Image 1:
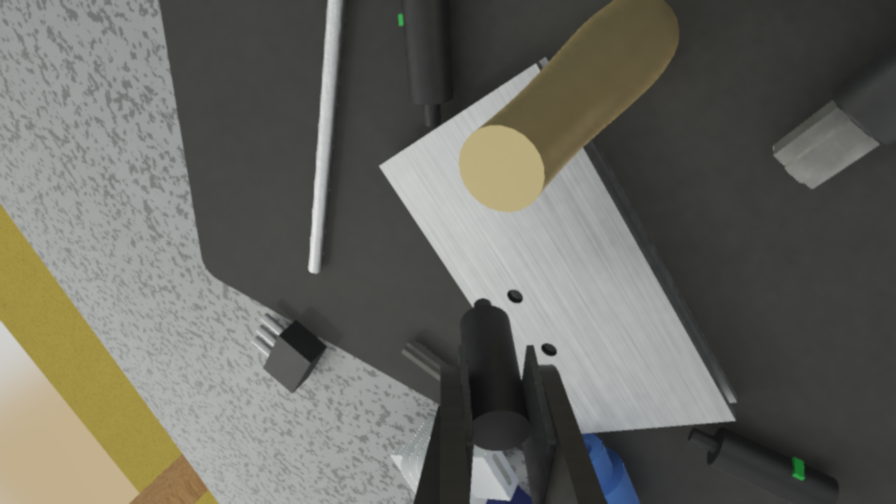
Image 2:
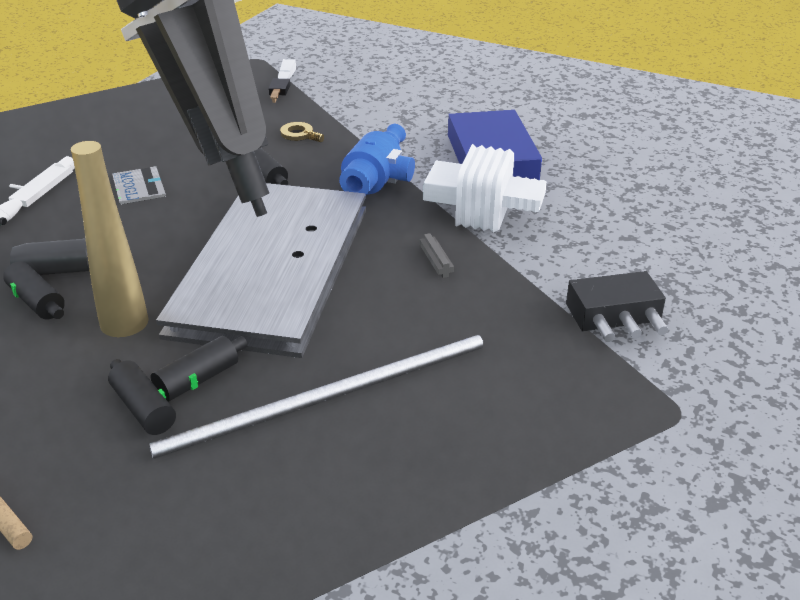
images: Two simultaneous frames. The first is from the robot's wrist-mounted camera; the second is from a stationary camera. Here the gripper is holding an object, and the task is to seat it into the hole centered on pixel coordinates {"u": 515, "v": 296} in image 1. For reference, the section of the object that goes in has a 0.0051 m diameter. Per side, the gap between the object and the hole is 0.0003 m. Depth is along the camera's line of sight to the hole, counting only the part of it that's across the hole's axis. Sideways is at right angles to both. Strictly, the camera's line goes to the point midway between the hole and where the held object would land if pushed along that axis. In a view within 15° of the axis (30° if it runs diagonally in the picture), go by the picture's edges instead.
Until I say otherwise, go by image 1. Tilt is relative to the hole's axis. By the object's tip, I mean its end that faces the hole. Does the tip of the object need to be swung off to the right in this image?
Yes.
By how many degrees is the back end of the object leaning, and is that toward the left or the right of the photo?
26°, toward the right.
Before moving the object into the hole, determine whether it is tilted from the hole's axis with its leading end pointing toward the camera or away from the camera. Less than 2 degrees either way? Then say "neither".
away
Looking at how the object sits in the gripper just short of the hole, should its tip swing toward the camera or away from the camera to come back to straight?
Its tip should swing 12° toward the camera.
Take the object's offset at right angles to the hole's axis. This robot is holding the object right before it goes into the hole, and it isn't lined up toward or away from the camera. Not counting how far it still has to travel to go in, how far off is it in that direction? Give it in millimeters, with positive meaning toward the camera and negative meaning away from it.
+16 mm
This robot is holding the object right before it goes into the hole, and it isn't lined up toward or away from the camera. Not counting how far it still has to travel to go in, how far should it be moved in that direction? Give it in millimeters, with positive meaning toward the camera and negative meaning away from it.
-16 mm
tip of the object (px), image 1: [482, 304]
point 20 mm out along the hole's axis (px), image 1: [491, 333]
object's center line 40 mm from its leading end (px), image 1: [498, 427]
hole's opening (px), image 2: [298, 254]
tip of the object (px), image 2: [262, 215]
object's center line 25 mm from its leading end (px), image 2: [241, 160]
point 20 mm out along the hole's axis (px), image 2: [295, 217]
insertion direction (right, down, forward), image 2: [0.00, 0.80, 0.60]
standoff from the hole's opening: 29 mm
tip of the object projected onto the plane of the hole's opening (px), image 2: [267, 268]
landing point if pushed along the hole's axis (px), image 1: [519, 253]
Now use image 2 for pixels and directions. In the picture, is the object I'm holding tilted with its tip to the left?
No
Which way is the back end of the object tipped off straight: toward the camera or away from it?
The back end is tipped away from the camera.
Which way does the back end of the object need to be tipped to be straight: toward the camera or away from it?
The back end needs to be tipped toward the camera.
